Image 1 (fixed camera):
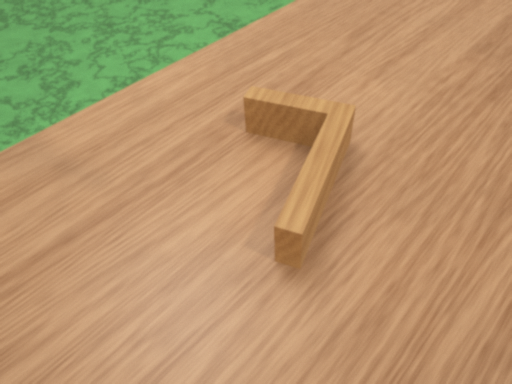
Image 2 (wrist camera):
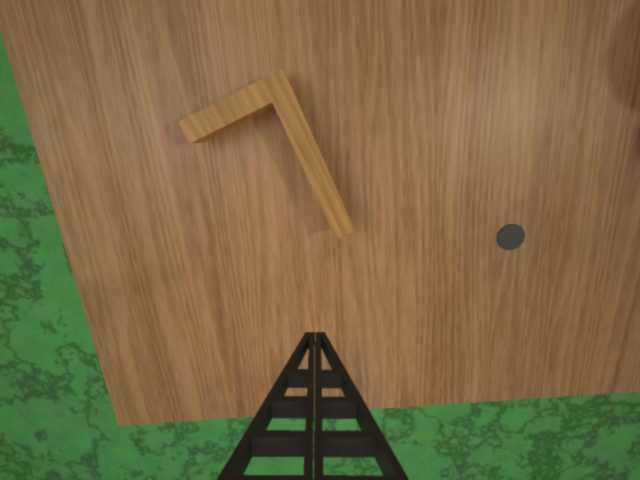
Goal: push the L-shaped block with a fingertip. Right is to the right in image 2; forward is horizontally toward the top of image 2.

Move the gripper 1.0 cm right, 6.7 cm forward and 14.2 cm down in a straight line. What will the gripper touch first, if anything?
The L-shaped block
